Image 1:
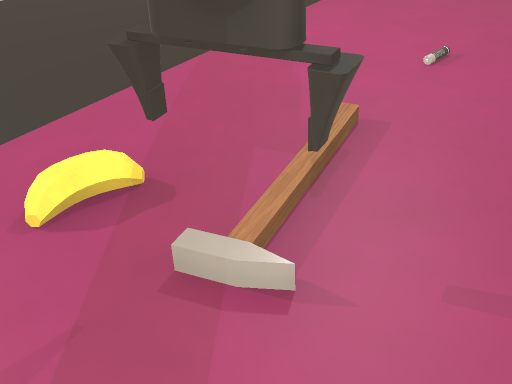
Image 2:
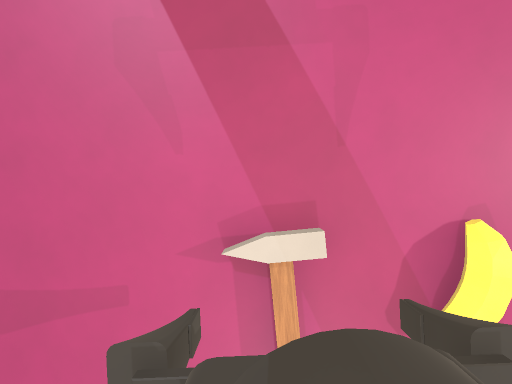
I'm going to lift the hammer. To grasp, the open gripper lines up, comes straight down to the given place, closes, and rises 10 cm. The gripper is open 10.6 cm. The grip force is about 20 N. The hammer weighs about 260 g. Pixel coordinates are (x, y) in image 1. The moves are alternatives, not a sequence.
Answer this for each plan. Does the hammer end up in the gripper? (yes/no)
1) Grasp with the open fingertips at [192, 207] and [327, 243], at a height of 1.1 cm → yes
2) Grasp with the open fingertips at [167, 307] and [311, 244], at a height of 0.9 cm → yes
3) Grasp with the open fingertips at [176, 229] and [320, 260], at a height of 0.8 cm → yes
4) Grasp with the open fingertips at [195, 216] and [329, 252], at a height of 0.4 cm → yes
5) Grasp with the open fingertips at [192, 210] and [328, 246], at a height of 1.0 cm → yes
